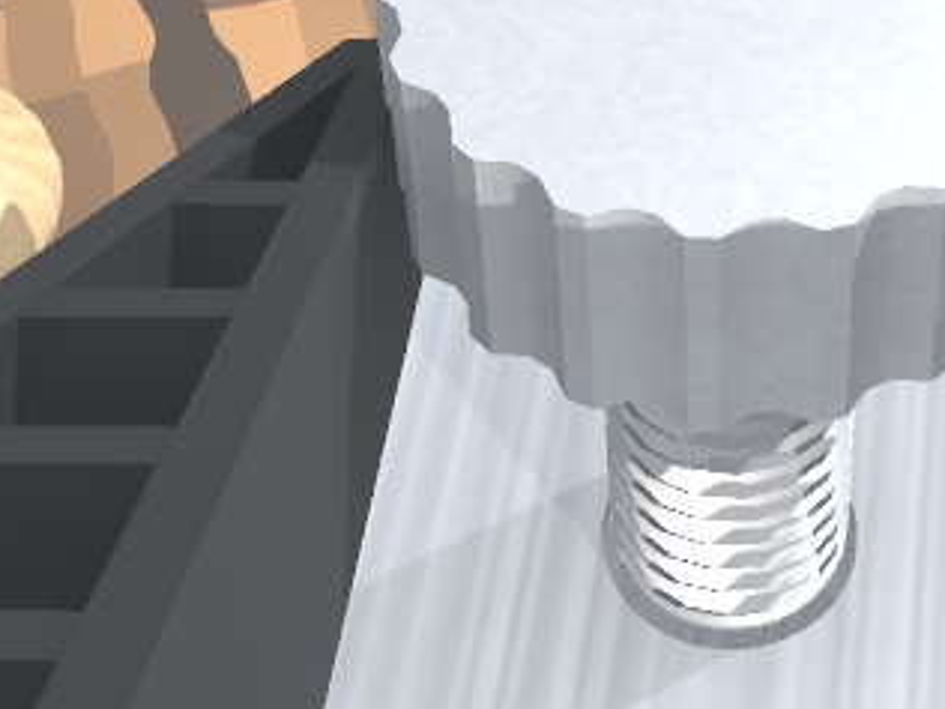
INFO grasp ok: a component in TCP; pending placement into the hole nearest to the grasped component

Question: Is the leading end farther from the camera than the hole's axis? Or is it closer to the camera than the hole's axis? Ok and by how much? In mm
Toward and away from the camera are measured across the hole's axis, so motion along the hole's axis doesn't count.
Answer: 0 mm
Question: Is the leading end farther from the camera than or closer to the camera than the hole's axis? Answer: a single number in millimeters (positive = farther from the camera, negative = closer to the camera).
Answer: 0
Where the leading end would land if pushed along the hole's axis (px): (729, 529)
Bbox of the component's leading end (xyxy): [621, 435, 837, 627]
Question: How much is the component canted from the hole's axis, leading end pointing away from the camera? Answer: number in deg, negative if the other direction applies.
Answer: 0
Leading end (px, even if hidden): (729, 528)
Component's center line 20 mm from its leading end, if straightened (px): (729, 344)
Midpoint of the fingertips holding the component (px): (729, 155)
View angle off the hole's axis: 33°
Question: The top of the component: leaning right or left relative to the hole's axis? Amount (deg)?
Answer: 0°
